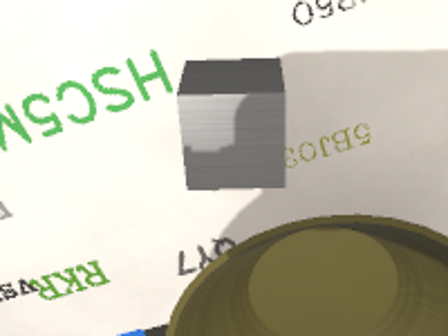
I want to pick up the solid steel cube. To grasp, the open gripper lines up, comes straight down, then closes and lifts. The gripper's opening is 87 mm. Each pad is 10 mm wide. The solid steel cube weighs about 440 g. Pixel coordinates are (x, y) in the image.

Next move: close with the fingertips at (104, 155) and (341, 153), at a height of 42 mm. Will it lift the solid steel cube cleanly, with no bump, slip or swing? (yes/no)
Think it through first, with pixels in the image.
Way in: clear.
Between the pads: nothing. They close 4 mm short of it.
Answer: no
